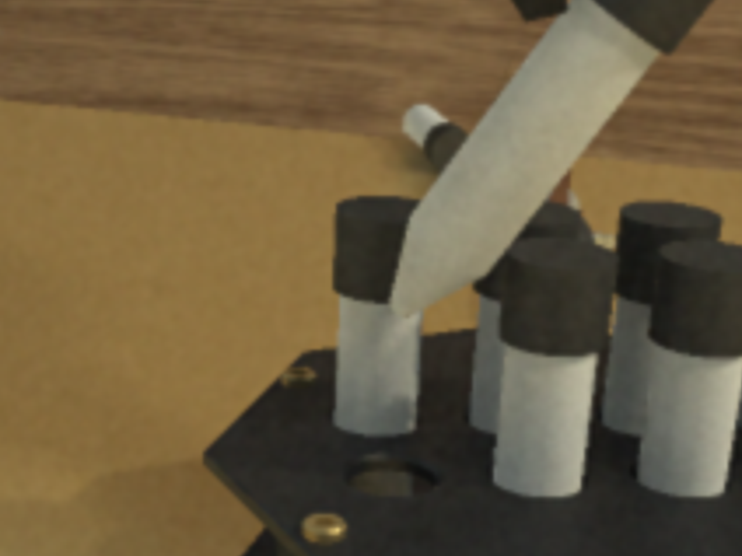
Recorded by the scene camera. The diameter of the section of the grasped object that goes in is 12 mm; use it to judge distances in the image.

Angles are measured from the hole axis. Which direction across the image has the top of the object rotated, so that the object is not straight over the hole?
Right

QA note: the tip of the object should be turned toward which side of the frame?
Right

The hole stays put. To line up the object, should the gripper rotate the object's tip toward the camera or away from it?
Rotate the tip 3° toward the camera.

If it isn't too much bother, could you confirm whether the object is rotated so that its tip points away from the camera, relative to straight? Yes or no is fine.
Yes
